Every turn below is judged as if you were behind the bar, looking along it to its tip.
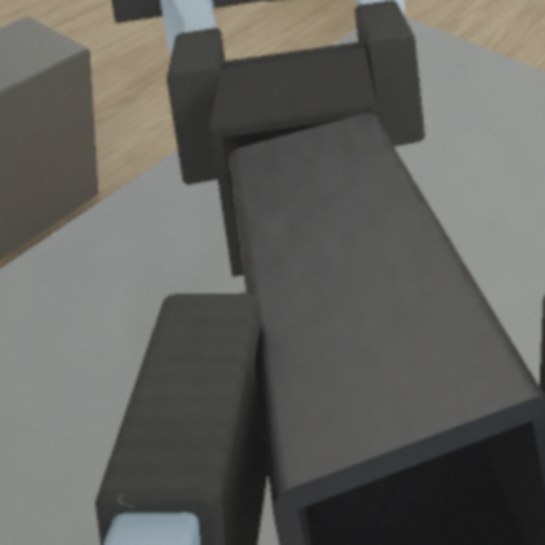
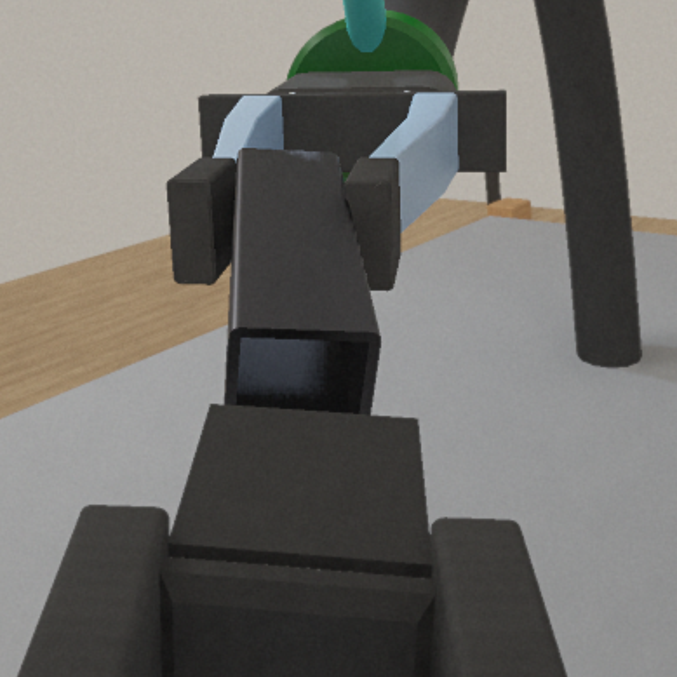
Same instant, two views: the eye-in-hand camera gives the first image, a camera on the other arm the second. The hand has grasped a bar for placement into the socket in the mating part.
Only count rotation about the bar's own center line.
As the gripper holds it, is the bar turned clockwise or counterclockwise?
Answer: Counterclockwise
